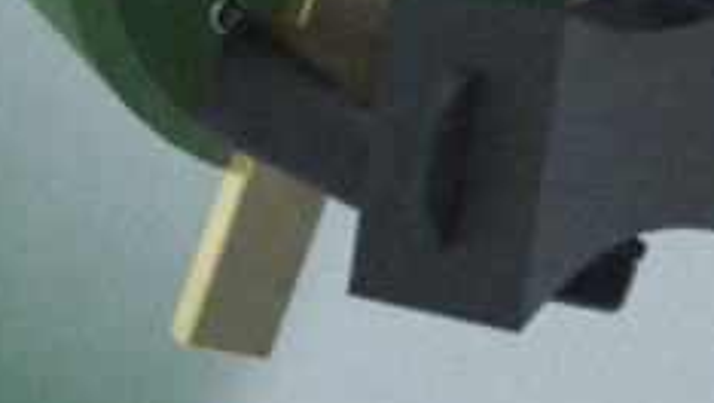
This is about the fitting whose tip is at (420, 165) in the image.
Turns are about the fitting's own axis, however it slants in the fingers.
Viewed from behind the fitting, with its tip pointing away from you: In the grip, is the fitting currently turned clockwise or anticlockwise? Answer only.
Clockwise

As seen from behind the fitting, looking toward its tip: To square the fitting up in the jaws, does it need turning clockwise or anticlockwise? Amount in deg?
Anticlockwise, 12.5°

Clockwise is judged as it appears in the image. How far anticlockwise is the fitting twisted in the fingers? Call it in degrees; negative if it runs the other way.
+12.5

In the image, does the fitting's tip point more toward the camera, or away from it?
Toward
